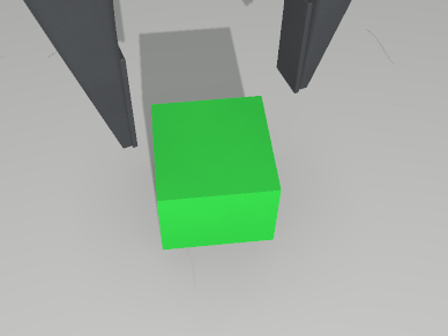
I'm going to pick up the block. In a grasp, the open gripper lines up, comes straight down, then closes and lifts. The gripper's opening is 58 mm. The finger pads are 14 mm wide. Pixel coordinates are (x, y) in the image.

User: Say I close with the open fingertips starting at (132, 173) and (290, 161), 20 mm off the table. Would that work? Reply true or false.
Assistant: true
